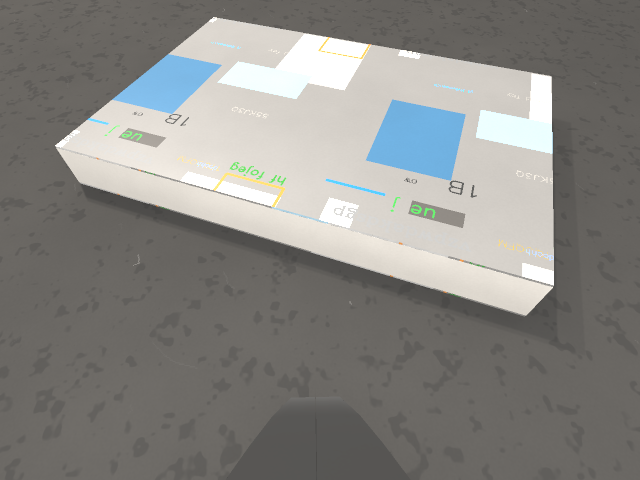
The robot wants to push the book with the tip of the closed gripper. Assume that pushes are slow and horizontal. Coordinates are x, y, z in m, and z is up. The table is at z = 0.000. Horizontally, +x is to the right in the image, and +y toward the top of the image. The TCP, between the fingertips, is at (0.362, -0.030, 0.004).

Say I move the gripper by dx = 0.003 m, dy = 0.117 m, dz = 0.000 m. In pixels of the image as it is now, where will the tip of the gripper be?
(323, 144)

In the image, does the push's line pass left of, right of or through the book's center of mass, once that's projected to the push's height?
Through it

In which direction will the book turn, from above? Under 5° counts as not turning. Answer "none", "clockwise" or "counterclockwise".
none
